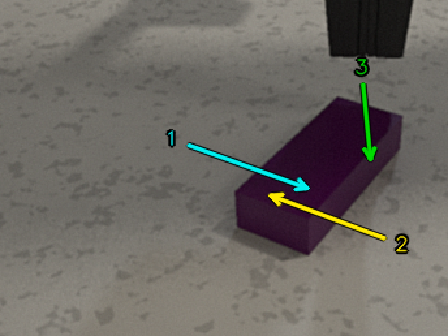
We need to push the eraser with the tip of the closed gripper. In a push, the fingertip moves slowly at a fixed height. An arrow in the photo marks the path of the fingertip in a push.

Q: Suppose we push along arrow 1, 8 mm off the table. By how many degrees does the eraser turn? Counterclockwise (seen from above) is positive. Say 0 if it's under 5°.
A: 41
